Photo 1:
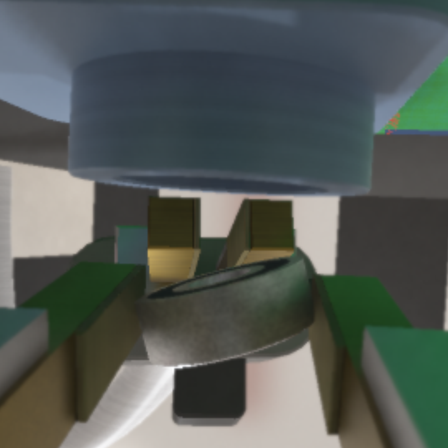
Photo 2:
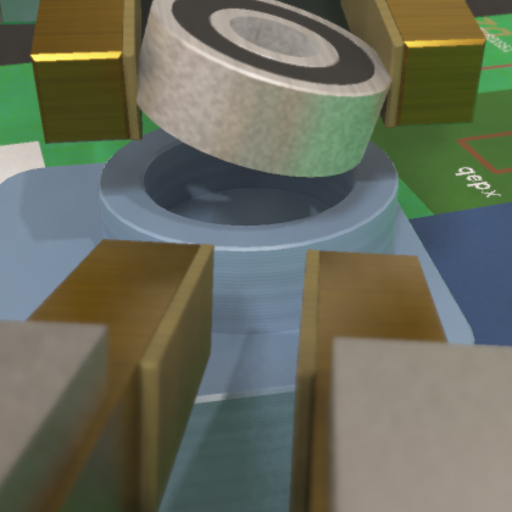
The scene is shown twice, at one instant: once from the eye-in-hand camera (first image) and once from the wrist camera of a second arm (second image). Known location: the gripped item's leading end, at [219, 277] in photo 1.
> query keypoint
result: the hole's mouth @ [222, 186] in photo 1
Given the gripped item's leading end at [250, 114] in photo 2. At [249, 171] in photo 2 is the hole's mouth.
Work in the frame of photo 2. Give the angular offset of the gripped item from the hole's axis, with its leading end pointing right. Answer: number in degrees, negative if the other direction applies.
-17
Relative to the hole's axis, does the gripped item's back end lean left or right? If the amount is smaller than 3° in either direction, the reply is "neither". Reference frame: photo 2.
right
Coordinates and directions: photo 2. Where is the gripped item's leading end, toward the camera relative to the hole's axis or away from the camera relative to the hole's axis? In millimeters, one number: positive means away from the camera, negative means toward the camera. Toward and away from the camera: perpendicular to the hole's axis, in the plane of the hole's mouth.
-15.4
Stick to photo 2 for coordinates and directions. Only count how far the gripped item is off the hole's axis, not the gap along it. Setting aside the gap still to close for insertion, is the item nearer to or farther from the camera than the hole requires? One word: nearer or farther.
nearer
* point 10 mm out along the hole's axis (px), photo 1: [219, 248]
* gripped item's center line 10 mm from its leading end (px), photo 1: [232, 328]
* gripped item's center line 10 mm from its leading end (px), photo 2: [272, 47]
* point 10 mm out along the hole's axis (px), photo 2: [248, 112]
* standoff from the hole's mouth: 16.3 mm
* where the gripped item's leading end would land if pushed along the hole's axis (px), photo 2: [252, 219]
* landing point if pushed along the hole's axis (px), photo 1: [223, 191]
